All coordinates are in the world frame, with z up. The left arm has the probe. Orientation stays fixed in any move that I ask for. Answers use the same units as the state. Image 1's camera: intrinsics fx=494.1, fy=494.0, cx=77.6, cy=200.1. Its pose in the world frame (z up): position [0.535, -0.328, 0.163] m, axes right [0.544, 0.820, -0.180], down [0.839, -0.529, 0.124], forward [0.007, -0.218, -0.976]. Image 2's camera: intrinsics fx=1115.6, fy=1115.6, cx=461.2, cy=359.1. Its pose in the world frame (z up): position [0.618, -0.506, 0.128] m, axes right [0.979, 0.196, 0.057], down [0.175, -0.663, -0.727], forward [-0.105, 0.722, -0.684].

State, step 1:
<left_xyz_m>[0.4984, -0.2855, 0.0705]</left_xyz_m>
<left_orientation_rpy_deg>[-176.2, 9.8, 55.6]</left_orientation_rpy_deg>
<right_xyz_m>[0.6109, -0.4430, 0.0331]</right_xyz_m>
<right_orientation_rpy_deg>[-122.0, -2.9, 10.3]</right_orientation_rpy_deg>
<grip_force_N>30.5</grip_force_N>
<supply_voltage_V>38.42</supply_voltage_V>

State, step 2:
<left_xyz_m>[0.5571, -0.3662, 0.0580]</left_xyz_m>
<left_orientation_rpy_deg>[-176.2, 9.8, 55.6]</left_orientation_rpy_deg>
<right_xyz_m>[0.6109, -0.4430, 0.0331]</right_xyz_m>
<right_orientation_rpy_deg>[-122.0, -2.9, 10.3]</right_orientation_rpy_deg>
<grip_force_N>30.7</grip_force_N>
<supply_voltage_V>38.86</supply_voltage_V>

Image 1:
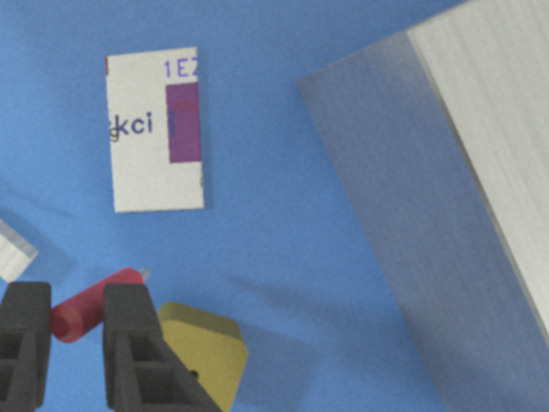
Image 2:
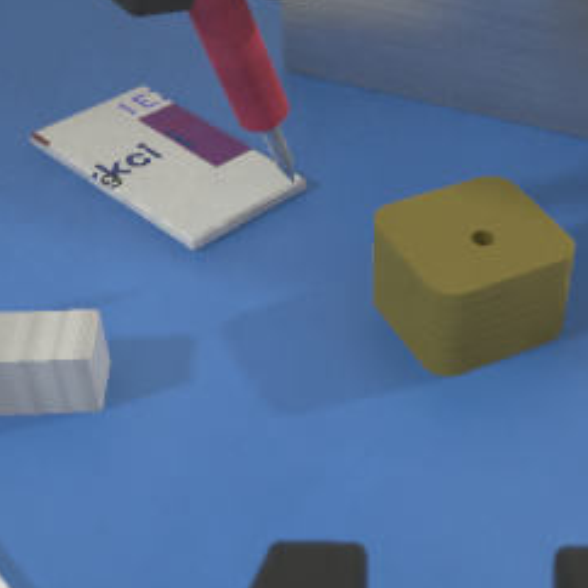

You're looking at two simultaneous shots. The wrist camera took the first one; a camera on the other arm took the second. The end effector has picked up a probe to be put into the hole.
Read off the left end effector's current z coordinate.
0.0580
